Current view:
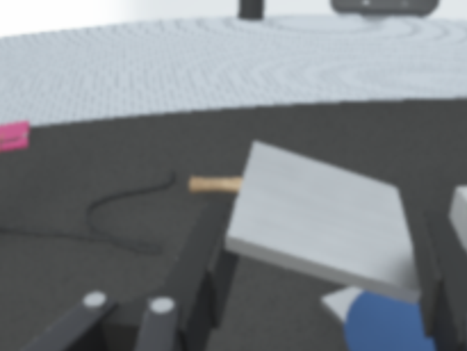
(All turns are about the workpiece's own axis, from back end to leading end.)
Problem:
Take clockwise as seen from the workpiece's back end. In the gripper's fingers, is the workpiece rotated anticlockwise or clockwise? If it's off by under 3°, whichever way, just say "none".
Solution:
Clockwise
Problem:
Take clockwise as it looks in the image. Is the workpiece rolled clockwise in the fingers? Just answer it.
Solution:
Yes
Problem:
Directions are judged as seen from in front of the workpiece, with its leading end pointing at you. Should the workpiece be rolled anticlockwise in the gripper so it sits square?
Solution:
No
